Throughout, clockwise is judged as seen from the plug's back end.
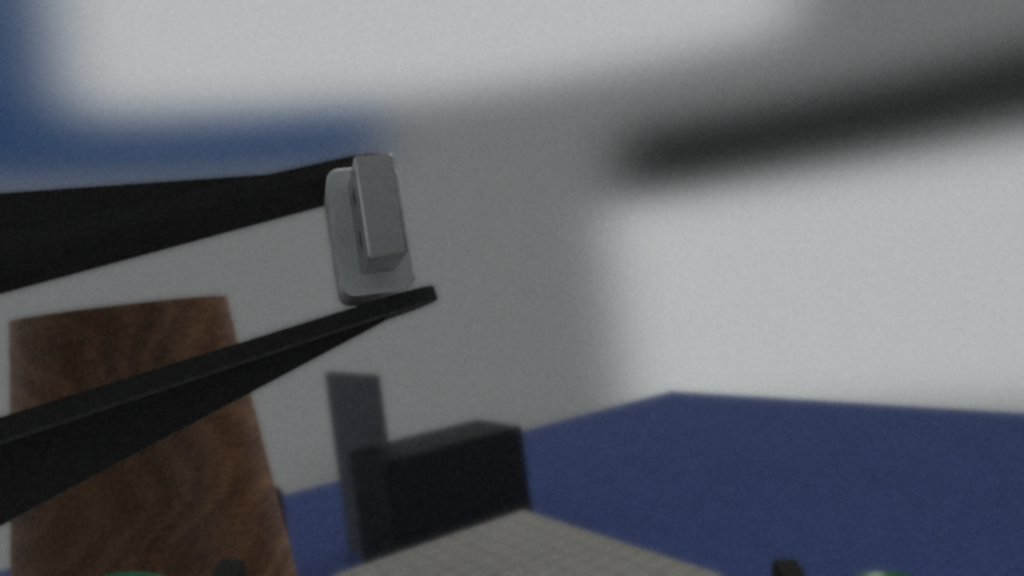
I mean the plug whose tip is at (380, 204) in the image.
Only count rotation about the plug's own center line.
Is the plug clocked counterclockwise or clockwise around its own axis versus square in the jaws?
counterclockwise
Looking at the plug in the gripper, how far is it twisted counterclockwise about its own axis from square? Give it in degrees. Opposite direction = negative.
10.0
